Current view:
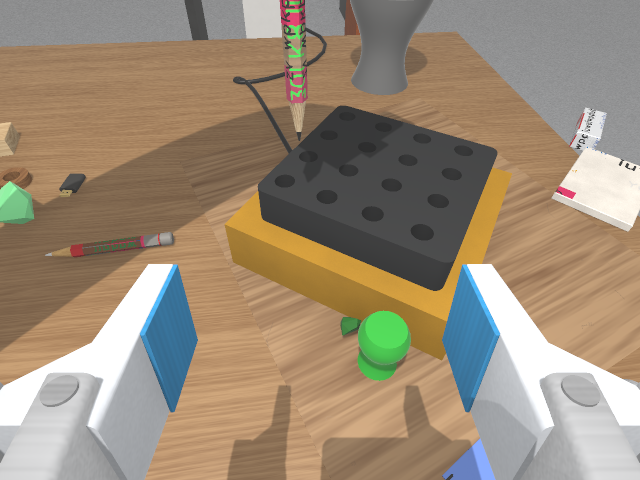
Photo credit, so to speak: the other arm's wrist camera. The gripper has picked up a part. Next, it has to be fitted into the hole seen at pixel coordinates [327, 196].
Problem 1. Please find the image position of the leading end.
[299, 140]
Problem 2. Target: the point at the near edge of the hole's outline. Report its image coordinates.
[327, 203]
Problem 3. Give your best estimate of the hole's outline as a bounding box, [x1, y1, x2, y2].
[316, 189, 337, 203]
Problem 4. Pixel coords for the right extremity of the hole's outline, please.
[337, 196]
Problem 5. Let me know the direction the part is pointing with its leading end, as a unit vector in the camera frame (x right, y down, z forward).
[0.01, 0.70, 0.72]
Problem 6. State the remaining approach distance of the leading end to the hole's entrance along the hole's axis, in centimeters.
4.2 cm
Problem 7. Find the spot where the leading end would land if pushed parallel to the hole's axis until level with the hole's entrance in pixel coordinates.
[300, 198]
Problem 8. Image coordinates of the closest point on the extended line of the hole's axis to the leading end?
[329, 138]
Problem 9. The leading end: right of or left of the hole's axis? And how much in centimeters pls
Left, 1.7 cm
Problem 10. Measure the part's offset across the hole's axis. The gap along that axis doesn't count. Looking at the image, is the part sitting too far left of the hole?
Yes
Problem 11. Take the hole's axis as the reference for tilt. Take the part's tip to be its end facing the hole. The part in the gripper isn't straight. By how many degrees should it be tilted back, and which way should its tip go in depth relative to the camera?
2°, tip away from the camera
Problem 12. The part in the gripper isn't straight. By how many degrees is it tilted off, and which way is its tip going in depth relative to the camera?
2°, tip toward the camera
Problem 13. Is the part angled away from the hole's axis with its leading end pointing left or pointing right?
Right
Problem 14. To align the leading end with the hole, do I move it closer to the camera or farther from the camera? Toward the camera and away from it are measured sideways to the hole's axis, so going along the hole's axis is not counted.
Farther
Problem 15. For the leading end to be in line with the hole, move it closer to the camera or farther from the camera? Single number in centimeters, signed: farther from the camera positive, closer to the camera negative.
0.2
